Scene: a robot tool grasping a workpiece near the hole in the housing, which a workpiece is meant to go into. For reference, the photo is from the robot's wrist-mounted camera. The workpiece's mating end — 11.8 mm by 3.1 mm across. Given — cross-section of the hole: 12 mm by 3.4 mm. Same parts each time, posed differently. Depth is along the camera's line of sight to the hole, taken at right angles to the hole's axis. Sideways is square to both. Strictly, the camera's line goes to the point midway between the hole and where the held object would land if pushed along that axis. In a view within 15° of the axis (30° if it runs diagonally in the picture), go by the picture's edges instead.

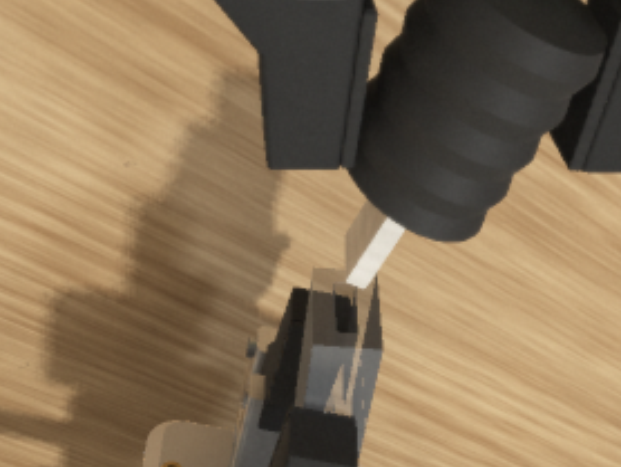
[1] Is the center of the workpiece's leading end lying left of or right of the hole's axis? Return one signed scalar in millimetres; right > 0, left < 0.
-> 0.0
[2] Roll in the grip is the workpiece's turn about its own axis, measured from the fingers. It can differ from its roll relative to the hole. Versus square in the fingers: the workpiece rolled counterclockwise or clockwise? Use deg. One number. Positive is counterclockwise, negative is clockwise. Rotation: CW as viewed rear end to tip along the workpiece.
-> -7.1
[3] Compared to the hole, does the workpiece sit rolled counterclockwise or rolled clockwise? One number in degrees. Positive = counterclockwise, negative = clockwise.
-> -1.4
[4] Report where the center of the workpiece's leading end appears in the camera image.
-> [353, 262]

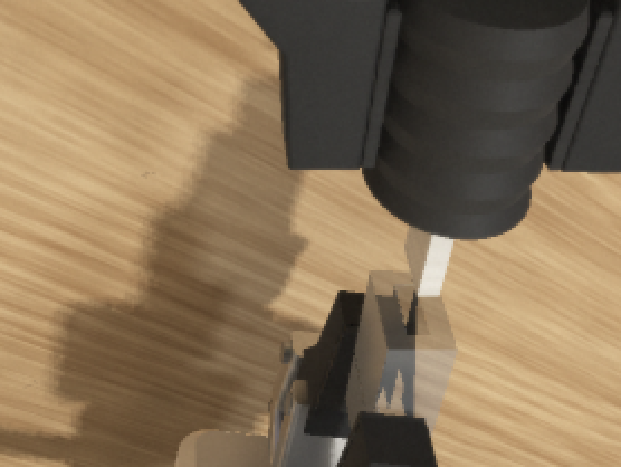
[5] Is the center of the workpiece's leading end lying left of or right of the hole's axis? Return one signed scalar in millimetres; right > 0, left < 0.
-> 0.0
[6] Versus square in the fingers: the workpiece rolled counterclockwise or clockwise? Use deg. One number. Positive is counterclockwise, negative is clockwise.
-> 0.0
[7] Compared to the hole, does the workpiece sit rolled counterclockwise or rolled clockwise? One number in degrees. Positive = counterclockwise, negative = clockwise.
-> 0.0
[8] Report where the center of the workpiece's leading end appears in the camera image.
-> [420, 272]

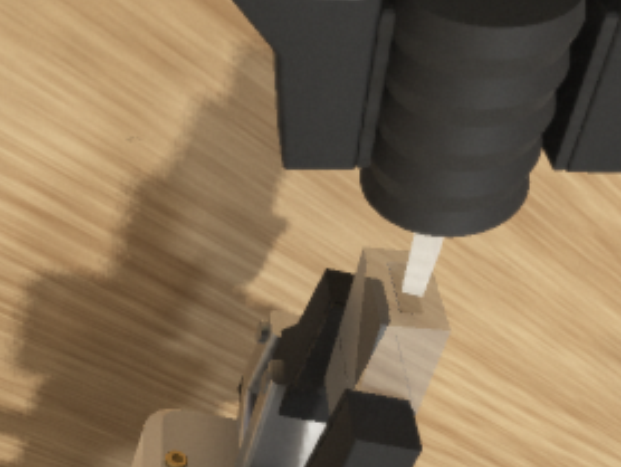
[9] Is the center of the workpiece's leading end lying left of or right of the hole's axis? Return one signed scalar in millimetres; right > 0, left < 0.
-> +1.5
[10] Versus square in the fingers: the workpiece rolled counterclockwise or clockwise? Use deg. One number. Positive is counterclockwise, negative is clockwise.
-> -22.8
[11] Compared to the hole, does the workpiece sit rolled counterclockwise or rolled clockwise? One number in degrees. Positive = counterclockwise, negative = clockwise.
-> -22.8
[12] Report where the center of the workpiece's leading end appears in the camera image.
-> [420, 272]

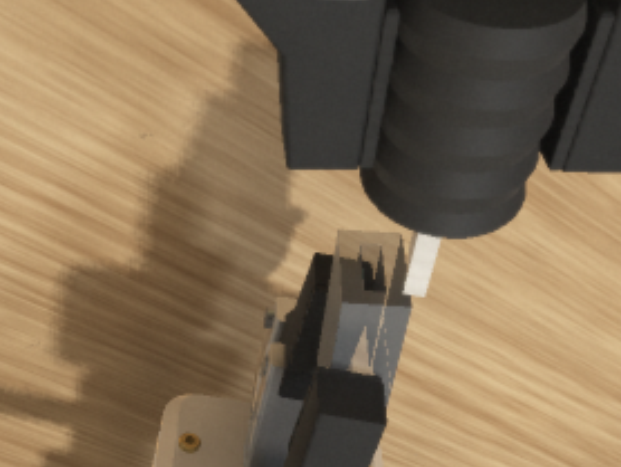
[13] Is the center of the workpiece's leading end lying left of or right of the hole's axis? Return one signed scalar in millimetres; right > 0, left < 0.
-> +6.5
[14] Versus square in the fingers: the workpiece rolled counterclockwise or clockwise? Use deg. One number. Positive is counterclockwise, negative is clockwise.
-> -13.9
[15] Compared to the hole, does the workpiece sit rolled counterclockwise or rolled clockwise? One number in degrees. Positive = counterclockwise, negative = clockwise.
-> -9.3
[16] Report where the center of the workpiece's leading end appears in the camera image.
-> [416, 272]
